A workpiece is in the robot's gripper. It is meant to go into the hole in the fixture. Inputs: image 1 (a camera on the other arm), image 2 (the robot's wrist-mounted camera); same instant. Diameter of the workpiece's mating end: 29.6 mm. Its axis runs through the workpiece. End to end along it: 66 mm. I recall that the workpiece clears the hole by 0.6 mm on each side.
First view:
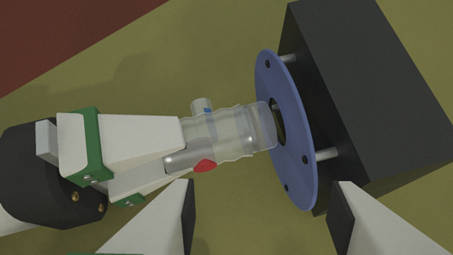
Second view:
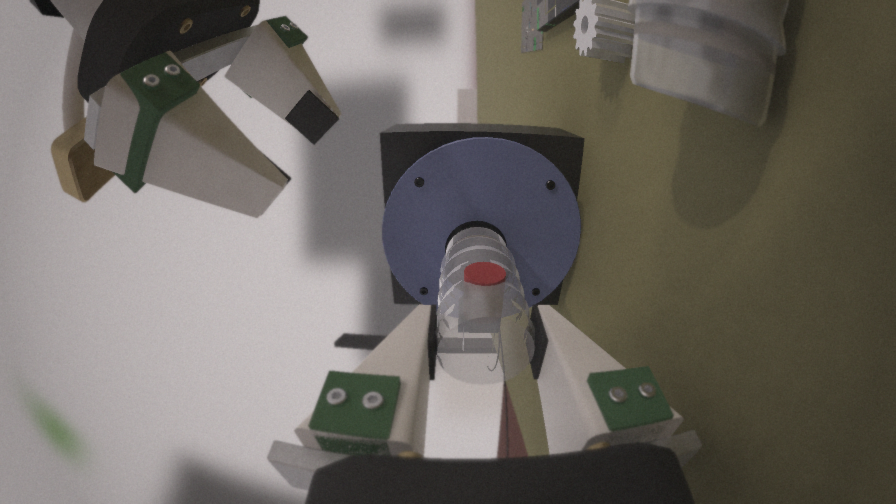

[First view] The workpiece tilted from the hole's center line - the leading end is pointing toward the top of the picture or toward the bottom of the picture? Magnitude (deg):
0.0 degrees
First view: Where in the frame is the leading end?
(269, 123)
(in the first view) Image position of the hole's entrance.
(276, 121)
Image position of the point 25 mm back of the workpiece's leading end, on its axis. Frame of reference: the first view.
(230, 133)
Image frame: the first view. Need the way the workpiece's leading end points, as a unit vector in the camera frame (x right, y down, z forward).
[0.97, -0.25, 0.09]
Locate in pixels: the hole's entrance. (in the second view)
(476, 249)
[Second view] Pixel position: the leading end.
(476, 254)
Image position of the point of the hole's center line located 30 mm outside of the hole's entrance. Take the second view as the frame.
(479, 282)
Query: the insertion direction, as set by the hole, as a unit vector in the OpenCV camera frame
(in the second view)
[0.03, -0.46, 0.89]
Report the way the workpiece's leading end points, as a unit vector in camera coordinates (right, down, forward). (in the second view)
[0.03, -0.46, 0.88]
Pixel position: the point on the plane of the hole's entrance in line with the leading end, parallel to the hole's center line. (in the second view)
(476, 249)
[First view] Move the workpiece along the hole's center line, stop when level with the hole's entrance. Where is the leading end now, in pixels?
(276, 121)
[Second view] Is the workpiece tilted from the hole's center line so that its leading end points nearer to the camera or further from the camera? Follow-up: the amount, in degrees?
0.0 degrees
